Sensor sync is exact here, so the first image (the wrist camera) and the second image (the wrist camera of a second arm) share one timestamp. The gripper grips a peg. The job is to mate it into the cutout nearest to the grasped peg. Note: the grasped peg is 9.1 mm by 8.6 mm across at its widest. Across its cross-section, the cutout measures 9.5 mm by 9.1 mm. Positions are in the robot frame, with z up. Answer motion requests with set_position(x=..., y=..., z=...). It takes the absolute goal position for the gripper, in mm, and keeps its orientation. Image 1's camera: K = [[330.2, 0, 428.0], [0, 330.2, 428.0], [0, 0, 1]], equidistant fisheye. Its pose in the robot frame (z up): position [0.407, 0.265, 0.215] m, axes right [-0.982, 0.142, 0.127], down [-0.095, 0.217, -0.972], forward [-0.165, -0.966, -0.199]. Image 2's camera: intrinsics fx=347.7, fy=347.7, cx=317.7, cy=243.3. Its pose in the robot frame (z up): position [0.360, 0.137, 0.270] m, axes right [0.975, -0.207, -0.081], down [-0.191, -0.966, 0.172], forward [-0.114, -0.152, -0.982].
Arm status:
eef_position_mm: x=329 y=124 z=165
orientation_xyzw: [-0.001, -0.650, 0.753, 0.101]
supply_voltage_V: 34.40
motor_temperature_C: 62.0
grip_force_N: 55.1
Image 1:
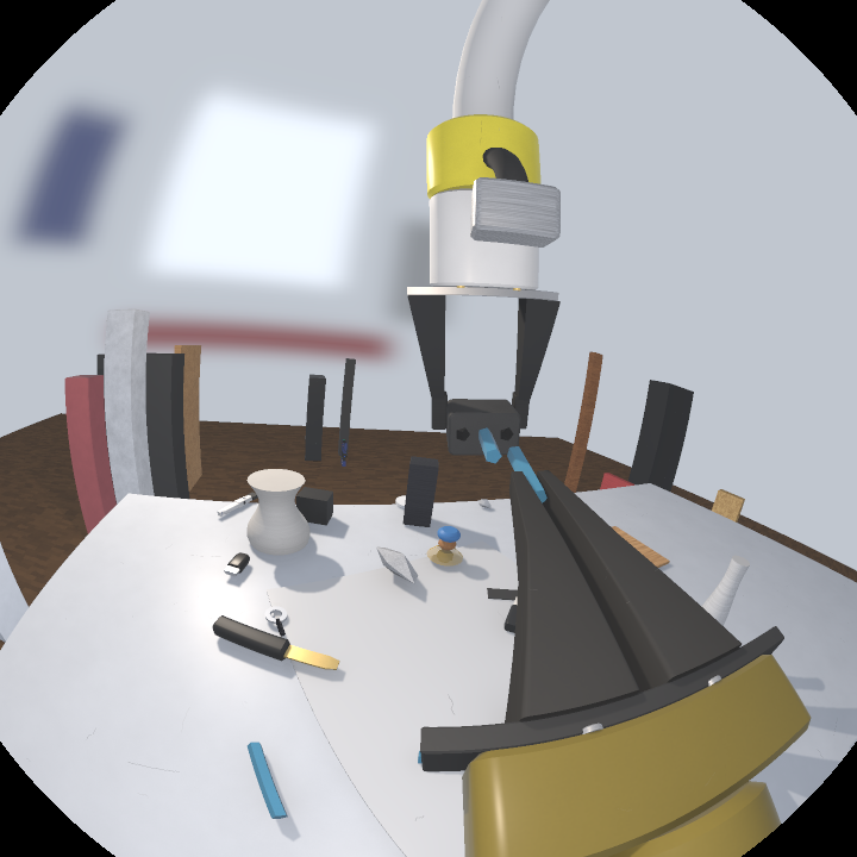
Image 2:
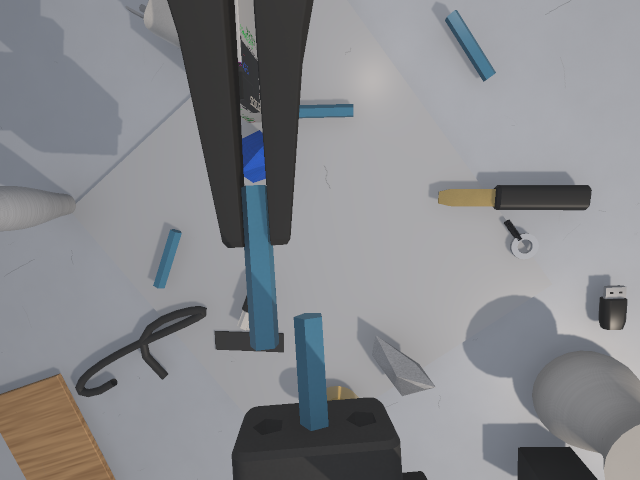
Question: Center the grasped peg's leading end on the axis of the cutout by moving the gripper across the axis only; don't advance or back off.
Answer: set_position(x=329, y=124, z=167)

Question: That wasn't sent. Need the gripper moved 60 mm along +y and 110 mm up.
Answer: set_position(x=329, y=184, z=275)
